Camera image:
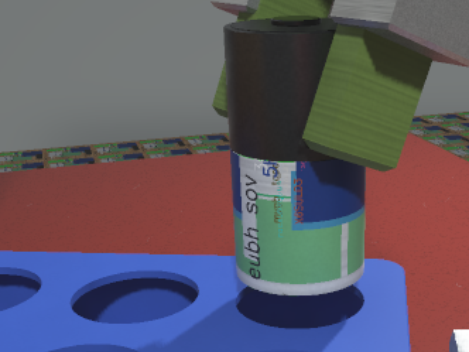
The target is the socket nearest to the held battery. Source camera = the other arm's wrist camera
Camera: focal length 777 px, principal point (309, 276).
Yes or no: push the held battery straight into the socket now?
Yes. It's lined up and straight, so slide it straight in.
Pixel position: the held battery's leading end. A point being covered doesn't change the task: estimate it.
(300, 270)
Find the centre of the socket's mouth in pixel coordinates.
(299, 299)
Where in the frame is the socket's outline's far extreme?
(299, 273)
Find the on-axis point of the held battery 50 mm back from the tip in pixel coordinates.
(296, 73)
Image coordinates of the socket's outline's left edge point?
(235, 300)
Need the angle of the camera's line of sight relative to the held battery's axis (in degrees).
67°
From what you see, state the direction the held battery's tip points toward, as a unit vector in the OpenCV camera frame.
[0.01, 0.92, 0.40]
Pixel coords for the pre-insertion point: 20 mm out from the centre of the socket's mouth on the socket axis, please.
(298, 227)
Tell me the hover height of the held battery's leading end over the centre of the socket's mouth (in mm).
8 mm
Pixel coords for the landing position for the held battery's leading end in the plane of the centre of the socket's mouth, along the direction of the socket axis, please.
(300, 299)
